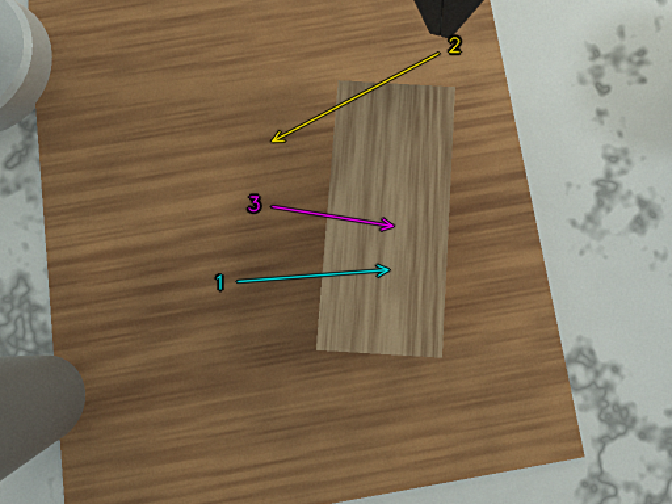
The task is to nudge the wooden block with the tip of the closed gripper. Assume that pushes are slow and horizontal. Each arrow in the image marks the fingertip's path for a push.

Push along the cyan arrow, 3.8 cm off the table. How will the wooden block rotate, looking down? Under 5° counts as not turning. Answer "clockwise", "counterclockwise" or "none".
counterclockwise
